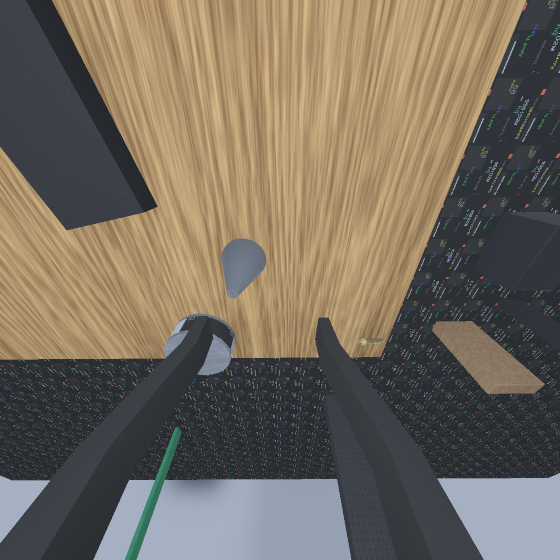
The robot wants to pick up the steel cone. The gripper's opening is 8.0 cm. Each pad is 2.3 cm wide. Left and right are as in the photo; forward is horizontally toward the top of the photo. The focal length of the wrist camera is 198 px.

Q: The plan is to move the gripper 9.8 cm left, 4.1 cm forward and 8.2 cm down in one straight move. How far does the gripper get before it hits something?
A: About 8.0 cm
